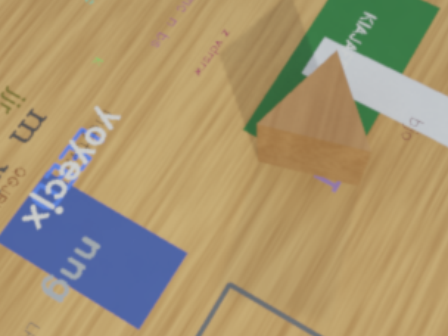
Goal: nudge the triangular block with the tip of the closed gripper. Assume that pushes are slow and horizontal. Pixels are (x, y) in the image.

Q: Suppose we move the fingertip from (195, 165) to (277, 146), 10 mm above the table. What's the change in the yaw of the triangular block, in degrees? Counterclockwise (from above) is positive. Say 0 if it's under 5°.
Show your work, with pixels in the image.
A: In the image, it goes mostly right.
The center of mass is at (318, 127). Projected to the push's height, it's at (316, 137).
The push's line passes through the center of mass.
Pushing right, through the center of mass, slides it with almost no turn.
Answer: 0
